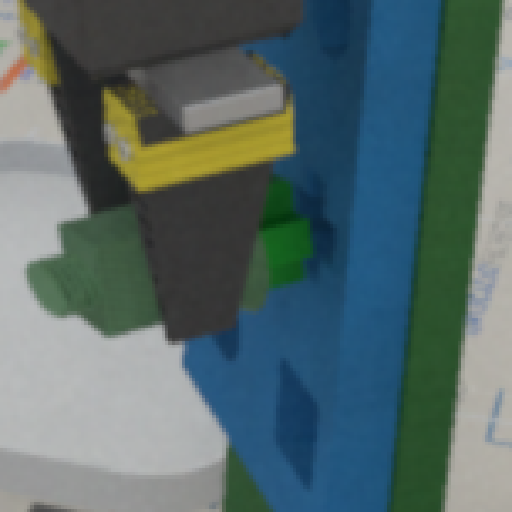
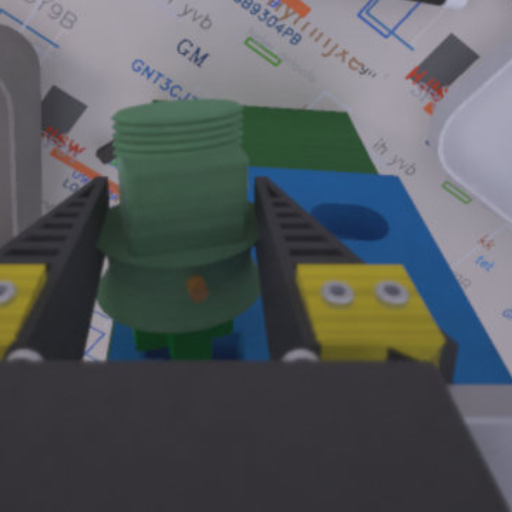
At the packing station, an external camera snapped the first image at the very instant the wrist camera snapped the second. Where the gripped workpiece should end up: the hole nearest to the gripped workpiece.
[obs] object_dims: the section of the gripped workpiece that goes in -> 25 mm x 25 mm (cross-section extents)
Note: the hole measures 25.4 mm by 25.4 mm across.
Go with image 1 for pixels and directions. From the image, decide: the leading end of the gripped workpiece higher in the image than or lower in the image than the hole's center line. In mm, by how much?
0.5 mm higher

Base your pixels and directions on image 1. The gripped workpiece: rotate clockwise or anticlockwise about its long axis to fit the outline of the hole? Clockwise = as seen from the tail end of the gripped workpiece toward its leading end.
clockwise

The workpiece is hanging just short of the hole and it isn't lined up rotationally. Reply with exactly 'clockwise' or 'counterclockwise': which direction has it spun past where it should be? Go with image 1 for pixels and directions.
counterclockwise

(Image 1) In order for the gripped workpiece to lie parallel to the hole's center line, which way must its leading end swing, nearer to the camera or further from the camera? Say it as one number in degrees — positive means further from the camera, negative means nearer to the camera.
0

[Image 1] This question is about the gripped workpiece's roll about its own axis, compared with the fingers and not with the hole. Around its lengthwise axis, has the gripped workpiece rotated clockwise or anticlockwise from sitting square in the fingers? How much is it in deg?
14 degrees anticlockwise

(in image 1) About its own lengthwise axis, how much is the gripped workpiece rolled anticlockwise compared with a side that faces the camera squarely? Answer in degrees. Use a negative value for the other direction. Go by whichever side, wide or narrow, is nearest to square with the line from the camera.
-18

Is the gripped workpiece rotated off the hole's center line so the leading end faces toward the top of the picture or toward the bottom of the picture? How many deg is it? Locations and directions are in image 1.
8 degrees up

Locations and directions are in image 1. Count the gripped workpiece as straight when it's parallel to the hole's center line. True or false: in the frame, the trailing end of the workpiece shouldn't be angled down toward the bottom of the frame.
True

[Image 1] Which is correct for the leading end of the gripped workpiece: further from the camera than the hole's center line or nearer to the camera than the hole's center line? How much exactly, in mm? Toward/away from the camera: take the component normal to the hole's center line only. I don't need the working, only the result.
4.3 mm nearer
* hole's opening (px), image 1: (312, 225)
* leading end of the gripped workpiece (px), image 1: (291, 225)
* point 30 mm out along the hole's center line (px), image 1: (192, 237)
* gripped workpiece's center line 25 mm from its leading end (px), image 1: (192, 251)
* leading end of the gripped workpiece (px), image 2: (181, 331)
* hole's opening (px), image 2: (193, 342)
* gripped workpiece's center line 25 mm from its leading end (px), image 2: (180, 248)
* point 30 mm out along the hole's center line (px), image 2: (201, 256)
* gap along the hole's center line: 7.0 mm
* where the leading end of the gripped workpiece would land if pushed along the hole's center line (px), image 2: (180, 349)
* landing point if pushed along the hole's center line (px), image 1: (319, 222)

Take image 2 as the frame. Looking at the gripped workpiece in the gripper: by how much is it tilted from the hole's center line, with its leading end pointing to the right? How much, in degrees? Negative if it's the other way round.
4

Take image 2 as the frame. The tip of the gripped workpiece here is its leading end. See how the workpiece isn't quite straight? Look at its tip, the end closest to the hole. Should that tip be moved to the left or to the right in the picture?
Left
